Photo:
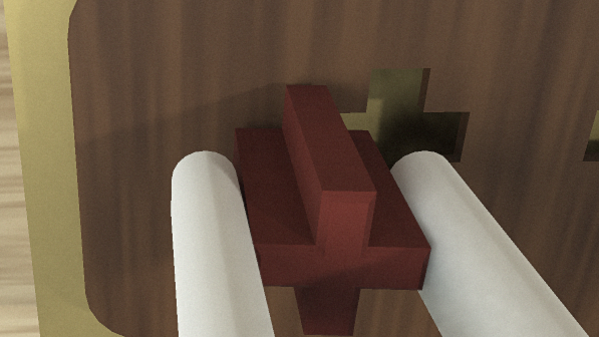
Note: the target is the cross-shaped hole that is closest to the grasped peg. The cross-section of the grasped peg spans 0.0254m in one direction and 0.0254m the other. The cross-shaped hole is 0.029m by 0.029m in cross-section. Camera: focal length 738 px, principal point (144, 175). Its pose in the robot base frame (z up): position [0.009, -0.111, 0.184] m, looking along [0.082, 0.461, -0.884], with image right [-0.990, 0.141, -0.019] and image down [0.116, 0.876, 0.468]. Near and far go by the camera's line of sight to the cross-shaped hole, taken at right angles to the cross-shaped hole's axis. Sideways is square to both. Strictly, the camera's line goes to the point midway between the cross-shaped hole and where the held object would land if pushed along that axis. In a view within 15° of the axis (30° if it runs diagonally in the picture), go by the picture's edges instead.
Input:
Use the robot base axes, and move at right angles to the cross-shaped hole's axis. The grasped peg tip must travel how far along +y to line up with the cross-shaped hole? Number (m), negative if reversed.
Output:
0.0021
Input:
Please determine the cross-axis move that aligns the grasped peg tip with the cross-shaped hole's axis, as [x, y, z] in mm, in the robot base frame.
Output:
[-18.3, 2.1, 0.0]
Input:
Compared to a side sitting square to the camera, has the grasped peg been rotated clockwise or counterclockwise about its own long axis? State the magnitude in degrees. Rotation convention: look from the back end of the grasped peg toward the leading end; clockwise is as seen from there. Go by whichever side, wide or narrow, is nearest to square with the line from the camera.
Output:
21° clockwise
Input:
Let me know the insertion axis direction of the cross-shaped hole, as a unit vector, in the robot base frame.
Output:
[0.00, 0.00, -1.00]
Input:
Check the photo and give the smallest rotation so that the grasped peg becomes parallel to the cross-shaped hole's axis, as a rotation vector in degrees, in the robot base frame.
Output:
[0, -2, 0]
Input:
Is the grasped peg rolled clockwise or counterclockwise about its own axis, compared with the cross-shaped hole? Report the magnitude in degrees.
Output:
1° clockwise
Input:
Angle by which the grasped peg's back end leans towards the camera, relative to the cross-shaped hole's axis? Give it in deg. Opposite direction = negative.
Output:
1
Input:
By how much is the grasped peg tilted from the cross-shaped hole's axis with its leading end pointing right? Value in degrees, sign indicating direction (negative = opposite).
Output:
1
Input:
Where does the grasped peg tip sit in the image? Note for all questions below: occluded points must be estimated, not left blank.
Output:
(298, 143)
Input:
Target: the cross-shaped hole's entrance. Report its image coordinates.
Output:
(390, 138)
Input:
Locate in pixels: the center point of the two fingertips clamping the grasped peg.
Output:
(308, 194)
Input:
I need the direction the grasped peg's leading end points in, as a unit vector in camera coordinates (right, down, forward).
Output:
[0.05, -0.47, 0.88]
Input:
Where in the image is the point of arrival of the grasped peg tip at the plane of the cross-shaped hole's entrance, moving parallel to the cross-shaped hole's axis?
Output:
(297, 139)
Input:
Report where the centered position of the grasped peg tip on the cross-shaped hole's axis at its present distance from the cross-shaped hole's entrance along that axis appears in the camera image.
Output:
(393, 142)
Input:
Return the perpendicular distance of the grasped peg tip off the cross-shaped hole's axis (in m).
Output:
0.0184
